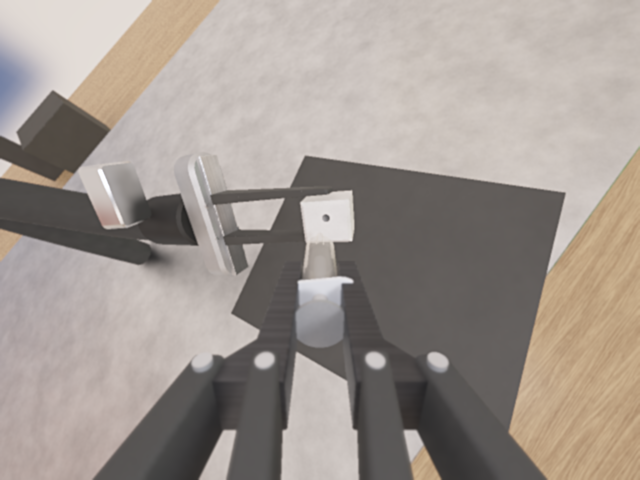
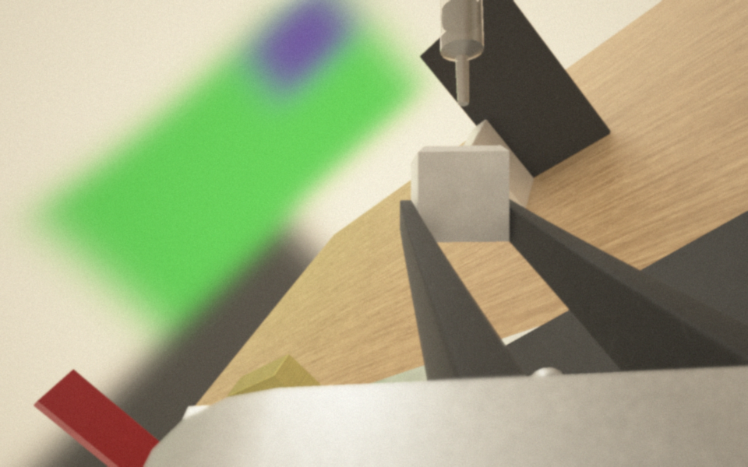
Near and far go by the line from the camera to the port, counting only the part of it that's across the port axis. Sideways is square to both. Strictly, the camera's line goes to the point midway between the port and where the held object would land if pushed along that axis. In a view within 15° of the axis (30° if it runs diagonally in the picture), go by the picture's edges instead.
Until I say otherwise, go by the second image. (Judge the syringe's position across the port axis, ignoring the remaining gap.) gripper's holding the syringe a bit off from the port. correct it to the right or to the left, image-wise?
to the left

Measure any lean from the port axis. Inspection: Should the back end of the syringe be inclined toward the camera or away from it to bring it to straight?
The back end should be inclined 10° toward the camera.

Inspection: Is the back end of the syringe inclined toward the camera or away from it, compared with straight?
The back end is inclined 10° away from the camera.
